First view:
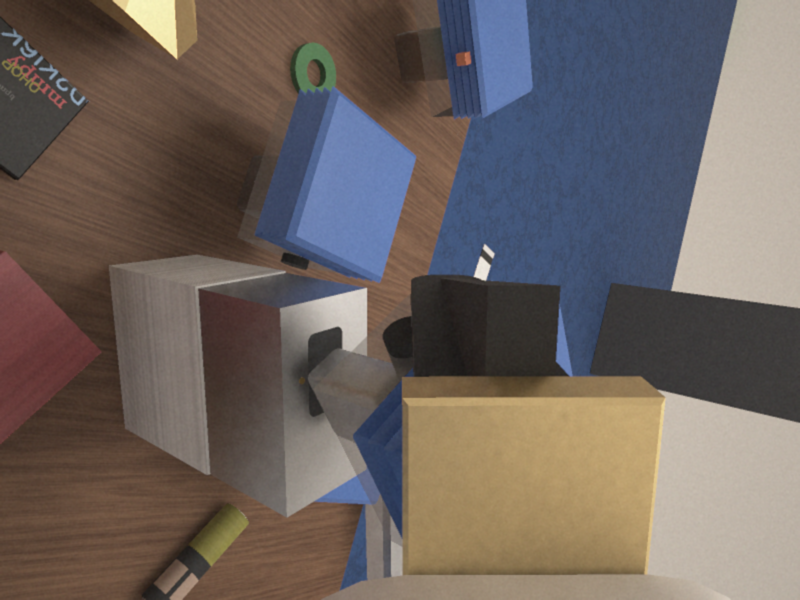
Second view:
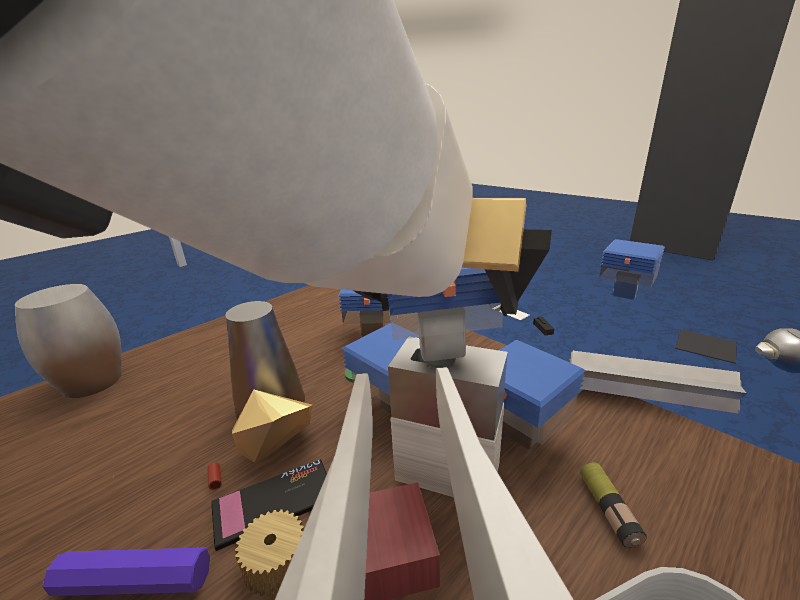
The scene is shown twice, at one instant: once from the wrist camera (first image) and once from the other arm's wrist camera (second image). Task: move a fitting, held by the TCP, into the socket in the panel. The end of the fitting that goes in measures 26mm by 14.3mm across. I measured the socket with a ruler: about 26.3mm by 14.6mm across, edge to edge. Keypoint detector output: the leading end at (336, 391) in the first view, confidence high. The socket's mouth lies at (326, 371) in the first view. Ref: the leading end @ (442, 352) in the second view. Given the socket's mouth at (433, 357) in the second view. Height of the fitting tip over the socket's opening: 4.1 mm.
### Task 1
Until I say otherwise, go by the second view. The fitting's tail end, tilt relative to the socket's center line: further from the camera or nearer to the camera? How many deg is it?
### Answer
2° nearer
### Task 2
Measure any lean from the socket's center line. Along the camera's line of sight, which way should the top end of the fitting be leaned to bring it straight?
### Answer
Away from the camera
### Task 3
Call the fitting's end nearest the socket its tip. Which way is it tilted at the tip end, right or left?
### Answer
right
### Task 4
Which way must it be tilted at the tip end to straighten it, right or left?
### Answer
left
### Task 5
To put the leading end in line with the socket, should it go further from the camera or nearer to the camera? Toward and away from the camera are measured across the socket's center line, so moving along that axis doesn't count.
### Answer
Further
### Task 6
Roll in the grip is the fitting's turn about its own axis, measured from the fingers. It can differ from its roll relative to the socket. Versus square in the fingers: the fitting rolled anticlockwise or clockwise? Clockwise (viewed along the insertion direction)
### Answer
Anticlockwise
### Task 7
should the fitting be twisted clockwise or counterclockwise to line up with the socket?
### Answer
clockwise
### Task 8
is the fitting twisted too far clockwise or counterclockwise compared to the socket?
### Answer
counterclockwise
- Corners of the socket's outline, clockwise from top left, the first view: (307, 335), (342, 325), (342, 404), (309, 419)
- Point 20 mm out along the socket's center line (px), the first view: (376, 387)
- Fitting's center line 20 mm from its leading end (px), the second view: (441, 324)
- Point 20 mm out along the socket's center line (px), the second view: (433, 328)
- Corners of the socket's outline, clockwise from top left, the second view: (417, 347), (457, 354), (451, 367), (409, 360)
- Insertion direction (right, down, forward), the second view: [0.04, 0.90, 0.44]
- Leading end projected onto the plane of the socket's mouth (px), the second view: (442, 358)
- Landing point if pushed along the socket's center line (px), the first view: (326, 388)
